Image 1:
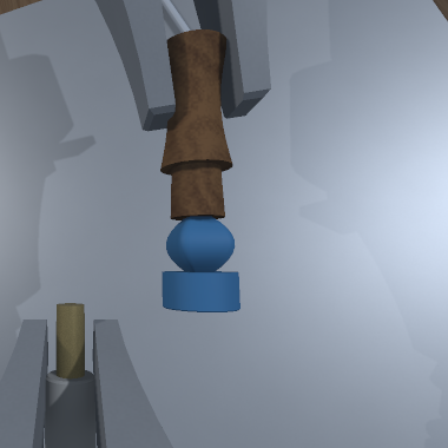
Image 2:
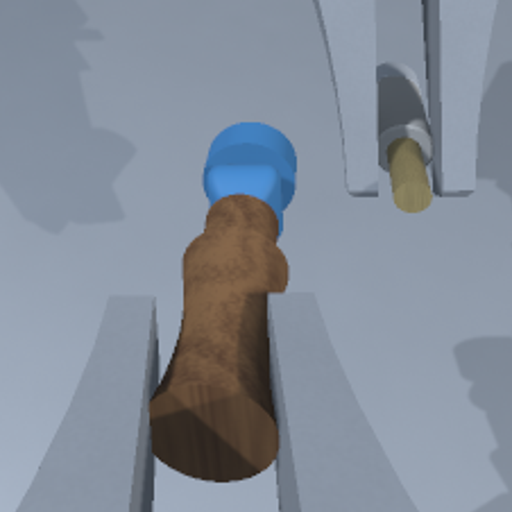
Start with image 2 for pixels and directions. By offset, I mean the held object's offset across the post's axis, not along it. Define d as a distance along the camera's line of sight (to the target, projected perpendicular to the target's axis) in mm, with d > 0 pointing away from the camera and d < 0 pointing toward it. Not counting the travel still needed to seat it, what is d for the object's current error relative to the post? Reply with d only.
-9.3
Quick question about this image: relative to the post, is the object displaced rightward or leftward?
It's displaced leftward.
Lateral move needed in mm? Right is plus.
31.5 mm
